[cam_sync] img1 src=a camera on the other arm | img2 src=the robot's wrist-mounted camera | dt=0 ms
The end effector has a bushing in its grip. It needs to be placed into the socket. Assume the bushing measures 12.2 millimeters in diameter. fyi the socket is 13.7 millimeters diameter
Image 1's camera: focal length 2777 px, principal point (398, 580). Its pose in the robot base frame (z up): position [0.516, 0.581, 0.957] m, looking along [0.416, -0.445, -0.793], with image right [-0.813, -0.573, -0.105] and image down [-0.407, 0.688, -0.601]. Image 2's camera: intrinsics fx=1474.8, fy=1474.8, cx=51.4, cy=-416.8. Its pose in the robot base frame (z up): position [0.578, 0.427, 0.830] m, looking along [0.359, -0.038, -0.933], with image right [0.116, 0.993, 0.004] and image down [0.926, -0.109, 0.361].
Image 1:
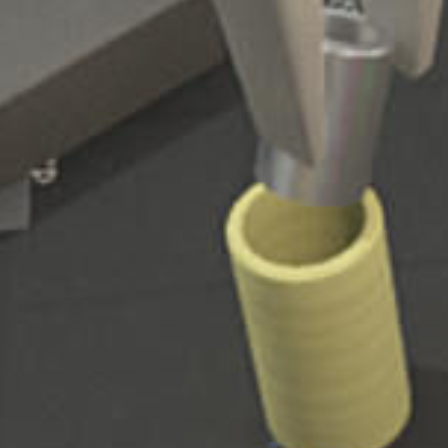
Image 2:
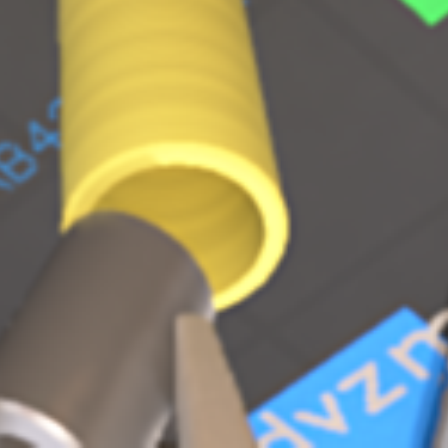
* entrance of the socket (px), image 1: (303, 221)
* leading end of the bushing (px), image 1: (311, 180)
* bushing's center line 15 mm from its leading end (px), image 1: (335, 50)
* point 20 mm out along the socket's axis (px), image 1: (277, 83)
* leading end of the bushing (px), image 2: (135, 279)
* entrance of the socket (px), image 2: (174, 236)
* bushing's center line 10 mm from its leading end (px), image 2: (77, 388)
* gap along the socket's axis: 2.9 mm
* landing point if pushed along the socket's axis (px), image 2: (133, 248)
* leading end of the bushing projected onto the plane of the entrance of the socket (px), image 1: (314, 199)
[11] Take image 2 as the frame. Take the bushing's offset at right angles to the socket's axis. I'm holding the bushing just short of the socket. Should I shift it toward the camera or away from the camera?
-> I should shift it toward the camera.
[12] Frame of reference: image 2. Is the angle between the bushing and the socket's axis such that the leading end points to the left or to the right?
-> right
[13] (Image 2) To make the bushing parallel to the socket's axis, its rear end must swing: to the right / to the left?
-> right
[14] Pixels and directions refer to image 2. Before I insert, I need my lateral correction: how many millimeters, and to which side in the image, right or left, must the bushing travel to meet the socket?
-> 3.2 mm, right
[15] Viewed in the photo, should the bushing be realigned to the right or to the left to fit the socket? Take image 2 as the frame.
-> Right
